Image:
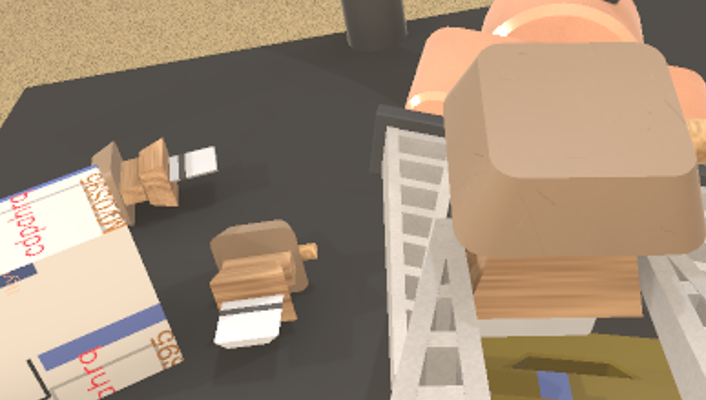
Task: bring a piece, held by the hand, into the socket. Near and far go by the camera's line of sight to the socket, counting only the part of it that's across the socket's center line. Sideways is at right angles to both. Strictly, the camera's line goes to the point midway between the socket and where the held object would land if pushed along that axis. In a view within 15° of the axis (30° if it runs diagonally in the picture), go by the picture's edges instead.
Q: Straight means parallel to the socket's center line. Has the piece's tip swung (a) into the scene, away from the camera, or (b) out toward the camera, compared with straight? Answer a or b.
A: a

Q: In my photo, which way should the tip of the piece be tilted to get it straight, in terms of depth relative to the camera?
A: Toward the camera

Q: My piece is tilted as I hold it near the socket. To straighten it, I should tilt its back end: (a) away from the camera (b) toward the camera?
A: a

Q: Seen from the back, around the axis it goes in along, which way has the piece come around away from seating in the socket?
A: Counterclockwise

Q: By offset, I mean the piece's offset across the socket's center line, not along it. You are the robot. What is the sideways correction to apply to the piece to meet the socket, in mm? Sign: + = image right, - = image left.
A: +11.2 mm

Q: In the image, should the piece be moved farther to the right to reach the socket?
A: Yes

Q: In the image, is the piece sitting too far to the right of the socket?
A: No
